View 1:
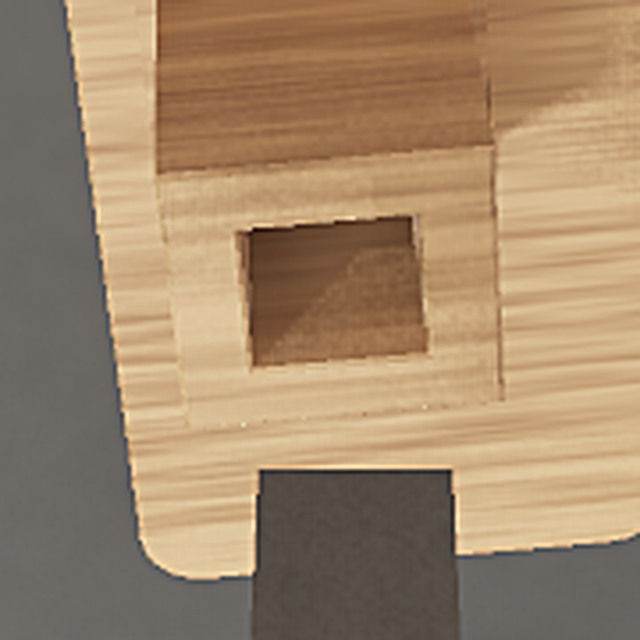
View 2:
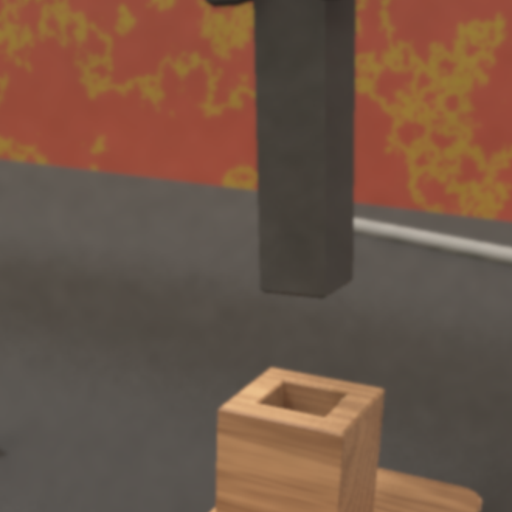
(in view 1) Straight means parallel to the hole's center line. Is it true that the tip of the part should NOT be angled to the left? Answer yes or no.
no
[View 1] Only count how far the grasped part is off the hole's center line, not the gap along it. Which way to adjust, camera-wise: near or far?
Near.
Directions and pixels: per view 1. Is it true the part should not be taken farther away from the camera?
Yes
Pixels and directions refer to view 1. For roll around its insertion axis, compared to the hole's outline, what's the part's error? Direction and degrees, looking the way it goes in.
Clockwise 3.4°
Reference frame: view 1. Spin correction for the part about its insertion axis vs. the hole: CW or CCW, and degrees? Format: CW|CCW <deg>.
CCW 3.4
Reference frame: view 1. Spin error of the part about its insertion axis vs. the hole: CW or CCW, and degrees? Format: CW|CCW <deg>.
CW 3.4
